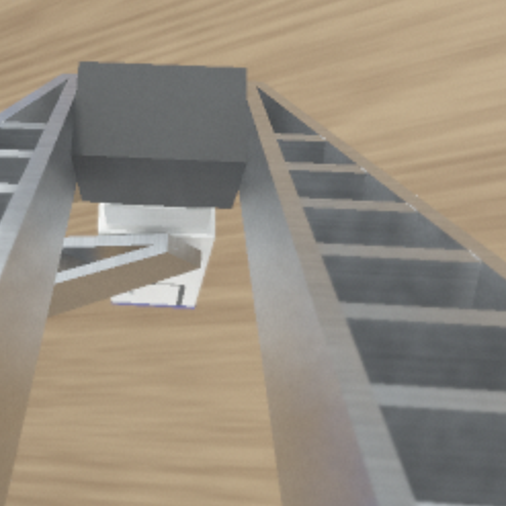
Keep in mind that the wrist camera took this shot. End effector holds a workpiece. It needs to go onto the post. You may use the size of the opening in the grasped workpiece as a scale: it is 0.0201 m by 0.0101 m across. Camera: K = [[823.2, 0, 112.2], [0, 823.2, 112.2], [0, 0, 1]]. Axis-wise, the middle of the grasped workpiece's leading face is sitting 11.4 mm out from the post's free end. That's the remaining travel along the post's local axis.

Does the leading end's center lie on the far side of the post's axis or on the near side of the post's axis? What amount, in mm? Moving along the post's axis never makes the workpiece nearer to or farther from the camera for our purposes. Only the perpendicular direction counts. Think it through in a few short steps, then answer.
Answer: Leading end at [158, 164], post at [158, 184]
Gap along the axis ≈ 11.4 mm
Pushed straight on, it lands at [157, 185]
Its miss has a component of 1.2 px to the near side
Scale that way ≈ 5.21 px/mm
Offset = 1.2 / 5.21 = 0.2 mm
=> near side, 0.2 mm
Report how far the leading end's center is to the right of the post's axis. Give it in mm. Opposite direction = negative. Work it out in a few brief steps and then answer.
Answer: Leading end at [158, 164], post at [158, 184]
Gap along the axis ≈ 11.4 mm
Pushed straight on, it lands at [157, 185]
Its miss has a component of 0.6 px left
Scale that way ≈ 5.48 px/mm
Offset = 0.6 / 5.48 = 0.1 mm
=> -0.1
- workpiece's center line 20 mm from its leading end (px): [160, 118]
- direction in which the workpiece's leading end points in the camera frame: [0.04, 0.39, 0.92]
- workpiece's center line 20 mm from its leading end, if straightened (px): [160, 118]
